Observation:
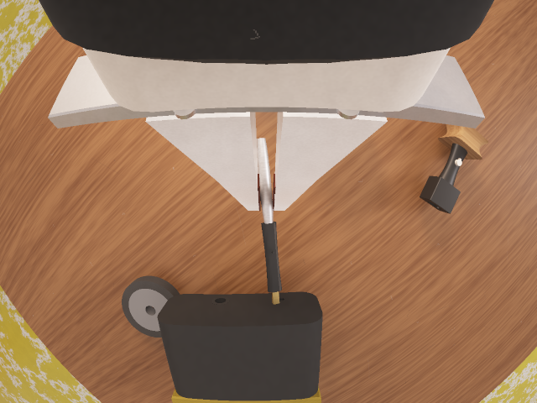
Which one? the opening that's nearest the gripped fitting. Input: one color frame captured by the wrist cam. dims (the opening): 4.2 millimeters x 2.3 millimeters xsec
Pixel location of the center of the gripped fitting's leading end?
[276, 303]
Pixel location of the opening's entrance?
[280, 299]
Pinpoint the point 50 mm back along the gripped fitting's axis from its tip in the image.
[267, 211]
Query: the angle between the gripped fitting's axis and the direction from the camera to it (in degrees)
64 degrees
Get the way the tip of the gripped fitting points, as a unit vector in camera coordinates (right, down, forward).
[0.09, 0.99, 0.11]
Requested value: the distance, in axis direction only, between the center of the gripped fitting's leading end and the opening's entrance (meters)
0.0026 m
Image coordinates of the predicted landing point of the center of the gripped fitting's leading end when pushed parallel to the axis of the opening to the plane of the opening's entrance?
[276, 307]
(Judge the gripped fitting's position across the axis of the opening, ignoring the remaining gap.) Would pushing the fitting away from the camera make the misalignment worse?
No
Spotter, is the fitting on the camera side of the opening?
Yes
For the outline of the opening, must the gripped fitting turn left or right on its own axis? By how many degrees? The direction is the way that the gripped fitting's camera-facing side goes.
Hard to tell from this view: probably between 71 degrees left and 3 degrees left. A closer look or another angle would help.
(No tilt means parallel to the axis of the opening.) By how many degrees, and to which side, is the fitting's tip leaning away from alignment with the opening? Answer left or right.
3 degrees, right
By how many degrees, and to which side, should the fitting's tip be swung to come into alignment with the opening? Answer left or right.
3 degrees, left
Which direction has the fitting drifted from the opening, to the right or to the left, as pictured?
It has drifted to the left.
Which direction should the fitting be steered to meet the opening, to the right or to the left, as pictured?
It should be steered to the right.
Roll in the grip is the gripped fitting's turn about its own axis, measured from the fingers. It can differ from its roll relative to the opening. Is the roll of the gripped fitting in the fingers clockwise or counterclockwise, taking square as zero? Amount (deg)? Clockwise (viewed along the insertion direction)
Hard to tell from this view: somewhere between 2 degrees counterclockwise and 70 degrees counterclockwise. I'd look again from closer, or from another side.
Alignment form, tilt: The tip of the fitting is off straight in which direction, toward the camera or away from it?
The tip is off straight by 2° toward the camera.
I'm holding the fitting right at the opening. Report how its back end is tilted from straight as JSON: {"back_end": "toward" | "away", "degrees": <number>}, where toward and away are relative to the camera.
{"back_end": "away", "degrees": 2}
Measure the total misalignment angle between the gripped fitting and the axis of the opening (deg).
4 degrees
